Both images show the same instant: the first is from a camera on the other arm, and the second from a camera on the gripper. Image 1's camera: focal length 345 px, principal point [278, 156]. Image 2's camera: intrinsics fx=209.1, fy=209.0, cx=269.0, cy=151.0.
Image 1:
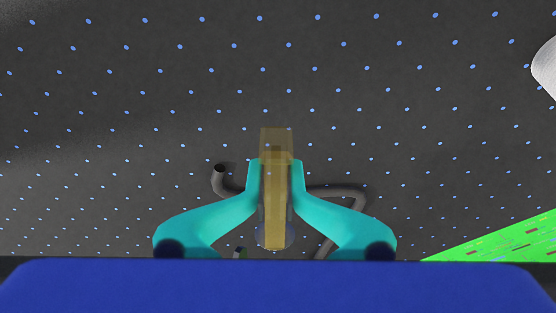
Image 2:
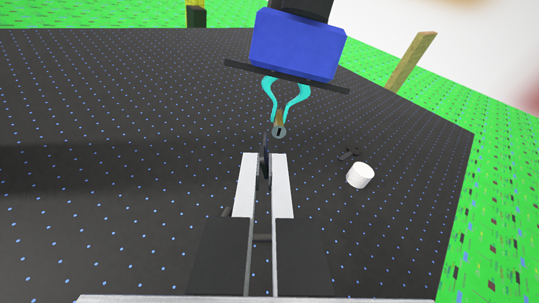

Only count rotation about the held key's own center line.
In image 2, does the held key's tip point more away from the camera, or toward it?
away
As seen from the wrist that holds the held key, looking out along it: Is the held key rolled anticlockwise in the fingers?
yes
